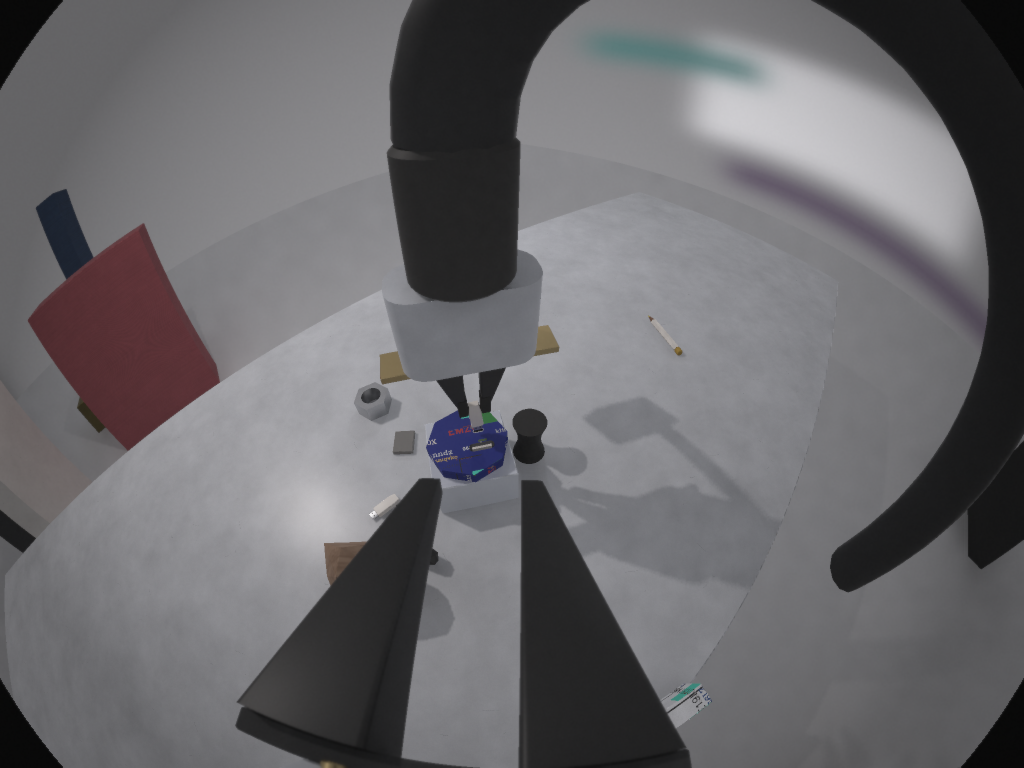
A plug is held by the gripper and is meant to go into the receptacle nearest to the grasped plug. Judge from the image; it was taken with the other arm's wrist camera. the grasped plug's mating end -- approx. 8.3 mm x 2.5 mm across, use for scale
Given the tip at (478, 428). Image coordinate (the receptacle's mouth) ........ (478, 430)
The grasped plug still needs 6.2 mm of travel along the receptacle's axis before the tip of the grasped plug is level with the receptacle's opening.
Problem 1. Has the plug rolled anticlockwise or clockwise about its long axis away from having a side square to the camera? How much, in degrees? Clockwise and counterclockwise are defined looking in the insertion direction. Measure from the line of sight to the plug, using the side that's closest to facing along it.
Can't tell exactly from this view: probably between 15° clockwise and 17° anticlockwise. I'd look again from closer, or from another side.
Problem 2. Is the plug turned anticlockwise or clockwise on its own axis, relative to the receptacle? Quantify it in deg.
Can't tell exactly from this view: somewhere between 16° clockwise and 16° anticlockwise. A closer look or another angle would help.
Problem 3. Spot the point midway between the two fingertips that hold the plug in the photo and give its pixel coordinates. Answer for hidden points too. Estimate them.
(474, 410)
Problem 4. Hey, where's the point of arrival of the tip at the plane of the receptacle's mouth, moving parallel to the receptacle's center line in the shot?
(478, 433)
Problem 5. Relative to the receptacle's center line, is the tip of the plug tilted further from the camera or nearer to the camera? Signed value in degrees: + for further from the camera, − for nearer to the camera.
-1
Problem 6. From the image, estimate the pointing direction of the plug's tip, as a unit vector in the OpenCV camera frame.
[0.06, 0.70, 0.71]
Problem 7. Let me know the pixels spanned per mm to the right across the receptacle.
1.1
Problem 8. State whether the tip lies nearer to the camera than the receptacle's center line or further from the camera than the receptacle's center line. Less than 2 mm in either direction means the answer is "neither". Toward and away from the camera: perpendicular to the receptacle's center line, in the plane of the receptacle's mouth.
nearer
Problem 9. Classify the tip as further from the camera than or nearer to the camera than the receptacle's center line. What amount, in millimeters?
nearer, 3 mm
